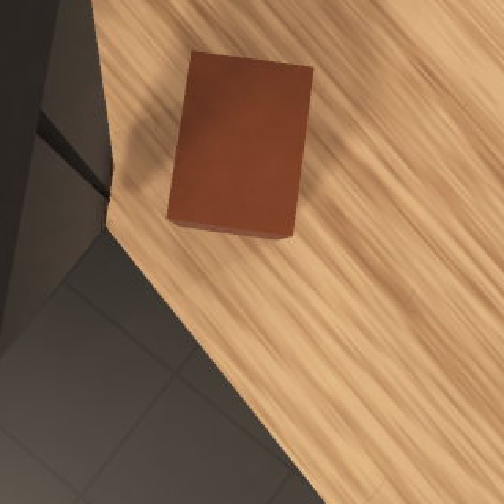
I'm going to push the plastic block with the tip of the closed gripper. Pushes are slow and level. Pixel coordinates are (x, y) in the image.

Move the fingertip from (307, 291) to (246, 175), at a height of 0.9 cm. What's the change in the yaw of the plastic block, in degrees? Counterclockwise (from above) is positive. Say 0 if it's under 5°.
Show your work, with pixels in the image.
In the image, it goes mostly up.
The center of mass is at (239, 156). Projected to the push's height, it's at (237, 163).
The push's line passes through the center of mass.
Pushing up, through the center of mass, slides it with almost no turn.
Answer: 0
